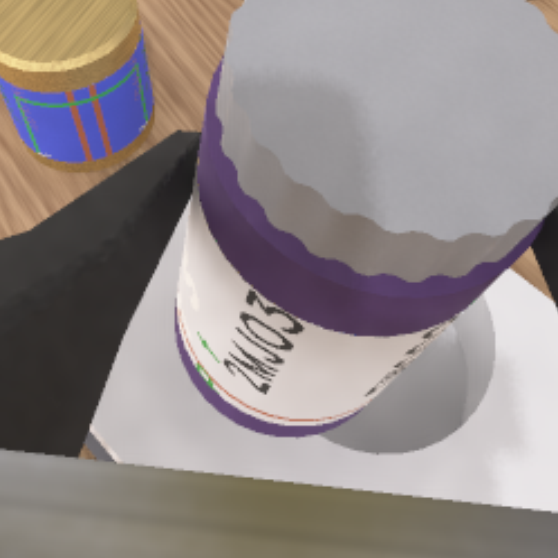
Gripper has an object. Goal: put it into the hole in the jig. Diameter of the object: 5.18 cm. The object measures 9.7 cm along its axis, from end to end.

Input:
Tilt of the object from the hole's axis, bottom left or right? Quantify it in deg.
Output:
8° left

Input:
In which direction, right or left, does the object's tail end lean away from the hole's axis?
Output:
Right

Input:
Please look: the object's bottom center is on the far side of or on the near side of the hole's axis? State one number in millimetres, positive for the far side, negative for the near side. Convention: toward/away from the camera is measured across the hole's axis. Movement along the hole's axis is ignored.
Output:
-11

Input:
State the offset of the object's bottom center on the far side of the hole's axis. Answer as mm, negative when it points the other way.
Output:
-11

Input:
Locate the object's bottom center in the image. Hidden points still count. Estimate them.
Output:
[284, 321]

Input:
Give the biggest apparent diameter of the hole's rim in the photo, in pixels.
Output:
249

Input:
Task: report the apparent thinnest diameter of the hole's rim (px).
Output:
226

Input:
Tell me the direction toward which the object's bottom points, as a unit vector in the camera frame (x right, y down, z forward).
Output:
[-0.17, 0.58, 0.80]

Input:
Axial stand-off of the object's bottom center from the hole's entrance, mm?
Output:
14 mm

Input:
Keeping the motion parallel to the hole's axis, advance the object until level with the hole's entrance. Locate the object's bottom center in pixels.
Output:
[282, 341]
